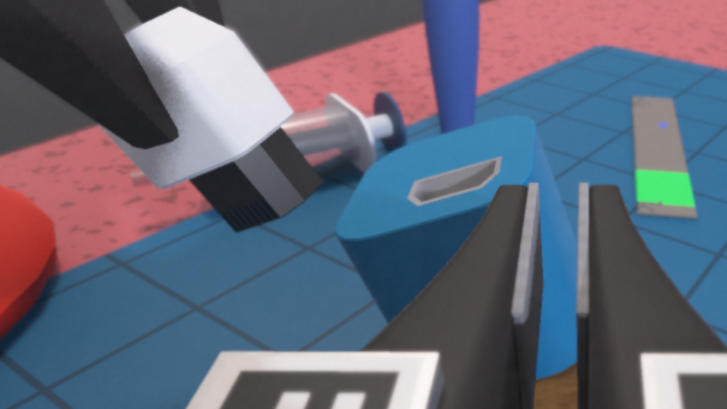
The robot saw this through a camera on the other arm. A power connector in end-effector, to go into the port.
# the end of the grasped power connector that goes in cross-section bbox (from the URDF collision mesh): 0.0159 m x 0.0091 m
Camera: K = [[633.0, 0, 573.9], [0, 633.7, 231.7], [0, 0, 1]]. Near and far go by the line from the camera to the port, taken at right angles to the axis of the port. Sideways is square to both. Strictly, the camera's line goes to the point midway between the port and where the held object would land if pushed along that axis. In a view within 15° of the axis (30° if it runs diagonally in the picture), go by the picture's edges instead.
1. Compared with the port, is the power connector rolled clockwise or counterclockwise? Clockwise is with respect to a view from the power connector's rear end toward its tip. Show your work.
Across its tip, its midline runs from (258, 226) to (291, 194)
Matched to the port, that would run from (264, 223) to (285, 196)
So it's rolled about 17° clockwise
Answer: Clockwise
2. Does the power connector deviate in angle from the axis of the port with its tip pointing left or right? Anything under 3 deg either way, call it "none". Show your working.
Tip at (275, 209)
30 mm back along its center line: (137, 43)
If it were straight, that would be at (163, 32)
The difference has a component of 31.9 px left
At about 7.72 px/mm, that's 31.9 / 7.72 = 4.1 mm
Its rear end leans asin(4.1 / 30) = 8° that way, so its tip points right
Answer: Right
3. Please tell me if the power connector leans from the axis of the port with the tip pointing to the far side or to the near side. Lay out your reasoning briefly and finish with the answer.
If it were straight, the power connector would be seen about 72° from end-on
It's seen about 77° from end-on
Its rear end leans 77 - 72 = 5° to the far side, so its tip points to the near side
Answer: Near side
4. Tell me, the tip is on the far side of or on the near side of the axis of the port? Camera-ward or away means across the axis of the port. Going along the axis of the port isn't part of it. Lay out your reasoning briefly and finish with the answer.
Tip at (275, 209), port at (453, 182)
Gap along the axis ≈ 10.7 mm
Pushed straight in, it lands at (308, 261)
Its miss has a component of 7.3 px to the near side
Scale that way ≈ 2.18 px/mm
Offset = 7.3 / 2.18 = 3.3 mm
Answer: Near side
